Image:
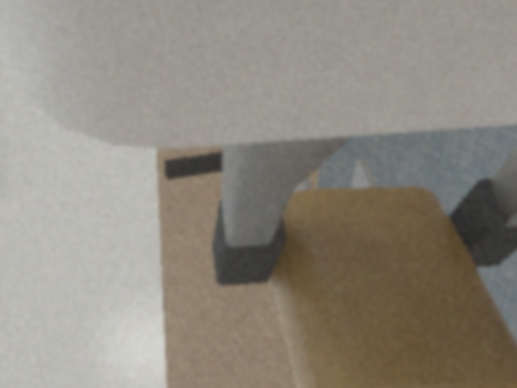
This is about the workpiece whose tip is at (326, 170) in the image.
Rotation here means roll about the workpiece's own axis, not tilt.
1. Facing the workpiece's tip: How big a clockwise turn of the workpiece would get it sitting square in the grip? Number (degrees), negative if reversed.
3
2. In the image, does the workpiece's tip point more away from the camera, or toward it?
Away
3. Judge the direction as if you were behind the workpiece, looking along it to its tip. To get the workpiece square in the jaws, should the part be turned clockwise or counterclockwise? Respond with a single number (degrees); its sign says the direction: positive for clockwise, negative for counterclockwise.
-3
